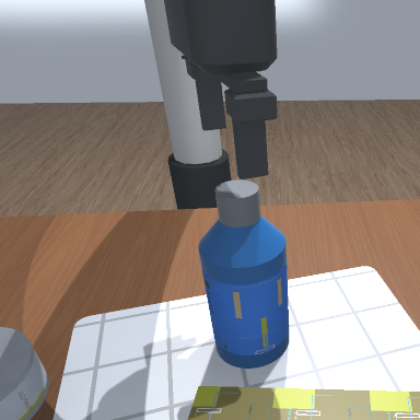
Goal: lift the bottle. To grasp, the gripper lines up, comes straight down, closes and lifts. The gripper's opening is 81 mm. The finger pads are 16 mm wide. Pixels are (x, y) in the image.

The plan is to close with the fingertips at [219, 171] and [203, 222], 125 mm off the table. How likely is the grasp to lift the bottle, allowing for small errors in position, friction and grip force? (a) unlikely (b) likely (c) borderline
a
